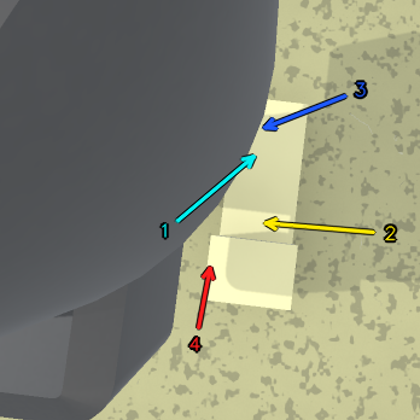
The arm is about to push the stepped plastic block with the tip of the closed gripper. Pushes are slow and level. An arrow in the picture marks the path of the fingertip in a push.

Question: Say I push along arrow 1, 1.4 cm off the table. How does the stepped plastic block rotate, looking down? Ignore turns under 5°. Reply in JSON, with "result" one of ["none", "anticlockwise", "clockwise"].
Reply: {"result": "clockwise"}
